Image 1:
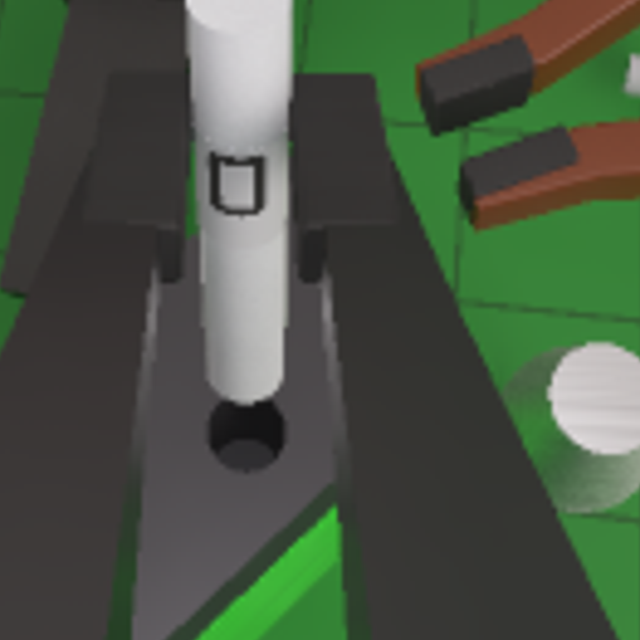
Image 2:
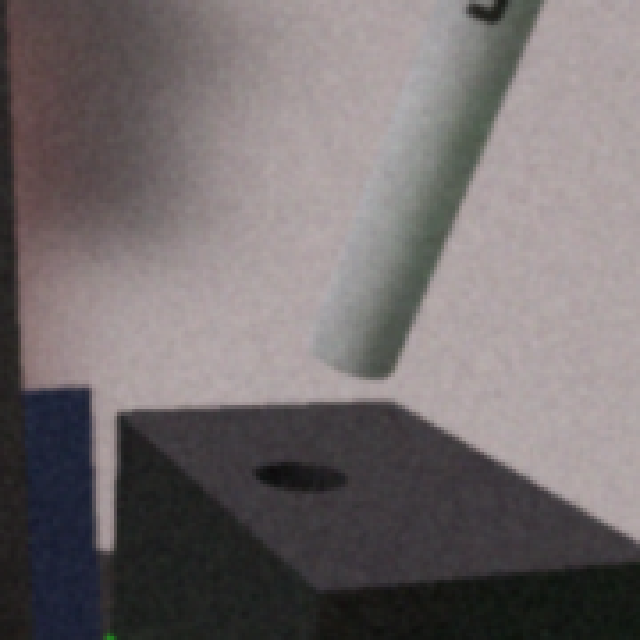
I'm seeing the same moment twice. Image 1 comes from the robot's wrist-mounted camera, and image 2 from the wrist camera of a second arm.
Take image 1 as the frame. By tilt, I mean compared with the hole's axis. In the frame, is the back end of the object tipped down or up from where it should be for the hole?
up

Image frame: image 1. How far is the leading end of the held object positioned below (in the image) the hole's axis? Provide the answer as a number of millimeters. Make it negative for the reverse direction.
-5.1

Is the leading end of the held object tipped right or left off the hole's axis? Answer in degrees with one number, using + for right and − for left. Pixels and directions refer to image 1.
1

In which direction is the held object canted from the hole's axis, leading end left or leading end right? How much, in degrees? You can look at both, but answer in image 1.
right, 1 degree

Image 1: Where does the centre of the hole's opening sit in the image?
(246, 431)

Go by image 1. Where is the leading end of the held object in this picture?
(244, 371)

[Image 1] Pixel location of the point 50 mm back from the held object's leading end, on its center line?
(241, 145)

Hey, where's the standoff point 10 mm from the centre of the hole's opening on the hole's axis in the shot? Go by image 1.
(246, 415)

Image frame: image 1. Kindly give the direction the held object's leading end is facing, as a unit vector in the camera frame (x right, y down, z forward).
[0.03, 0.74, 0.67]

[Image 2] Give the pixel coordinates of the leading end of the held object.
(349, 362)

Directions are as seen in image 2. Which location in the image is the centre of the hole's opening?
(301, 476)

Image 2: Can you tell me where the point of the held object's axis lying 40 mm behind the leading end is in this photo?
(471, 49)

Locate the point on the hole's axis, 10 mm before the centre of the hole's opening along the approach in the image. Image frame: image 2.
(306, 401)

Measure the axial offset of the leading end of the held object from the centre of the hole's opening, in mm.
15.7 mm

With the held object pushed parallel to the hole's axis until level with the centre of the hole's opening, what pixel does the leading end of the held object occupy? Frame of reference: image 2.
(339, 482)

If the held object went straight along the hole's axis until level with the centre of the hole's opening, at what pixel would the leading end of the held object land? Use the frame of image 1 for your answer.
(244, 398)

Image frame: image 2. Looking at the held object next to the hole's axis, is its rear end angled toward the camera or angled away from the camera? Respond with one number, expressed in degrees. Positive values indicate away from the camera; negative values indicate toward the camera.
-4

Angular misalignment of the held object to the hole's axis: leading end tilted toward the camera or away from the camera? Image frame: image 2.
away
